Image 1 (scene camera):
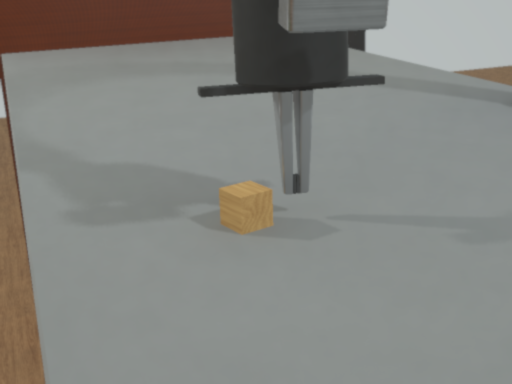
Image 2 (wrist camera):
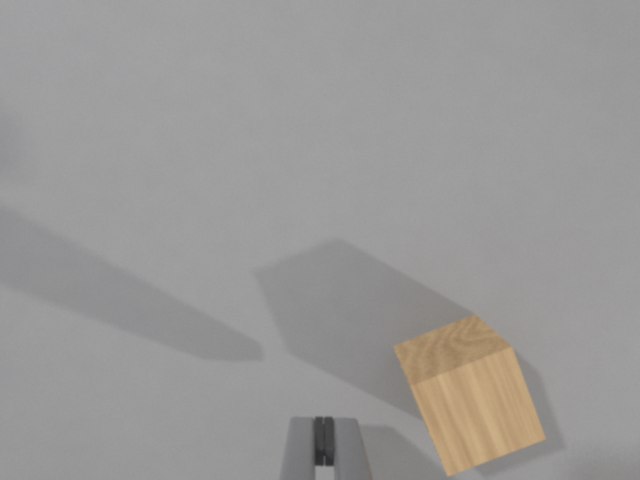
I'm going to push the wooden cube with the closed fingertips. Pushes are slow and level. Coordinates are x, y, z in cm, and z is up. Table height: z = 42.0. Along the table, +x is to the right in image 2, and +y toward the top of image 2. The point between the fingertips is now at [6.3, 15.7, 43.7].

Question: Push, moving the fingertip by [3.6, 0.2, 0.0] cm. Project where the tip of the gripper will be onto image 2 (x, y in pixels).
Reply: [451, 415]

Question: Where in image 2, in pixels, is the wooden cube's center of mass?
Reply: [462, 388]

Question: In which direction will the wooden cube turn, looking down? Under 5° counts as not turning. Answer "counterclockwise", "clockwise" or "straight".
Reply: counterclockwise
